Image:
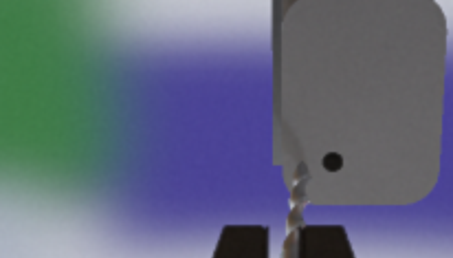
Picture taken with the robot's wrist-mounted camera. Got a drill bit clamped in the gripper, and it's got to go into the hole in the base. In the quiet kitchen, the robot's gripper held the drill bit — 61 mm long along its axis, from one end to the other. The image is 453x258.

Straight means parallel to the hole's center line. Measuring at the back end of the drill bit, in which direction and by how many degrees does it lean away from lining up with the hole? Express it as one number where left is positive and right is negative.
+5°
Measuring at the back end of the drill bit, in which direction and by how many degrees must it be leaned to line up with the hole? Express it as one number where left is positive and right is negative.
-5°
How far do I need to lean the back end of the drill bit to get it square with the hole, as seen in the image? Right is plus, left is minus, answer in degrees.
5°
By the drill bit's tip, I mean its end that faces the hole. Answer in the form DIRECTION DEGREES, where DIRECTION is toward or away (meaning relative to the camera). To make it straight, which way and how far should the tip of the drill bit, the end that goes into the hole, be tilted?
away 4
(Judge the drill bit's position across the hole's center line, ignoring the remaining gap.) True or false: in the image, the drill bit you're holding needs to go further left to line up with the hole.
False
